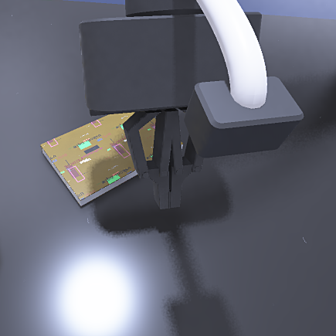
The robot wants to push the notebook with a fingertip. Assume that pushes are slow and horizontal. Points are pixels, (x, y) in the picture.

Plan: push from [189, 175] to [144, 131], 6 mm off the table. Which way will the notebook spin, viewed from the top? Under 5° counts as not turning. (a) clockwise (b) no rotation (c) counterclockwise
c
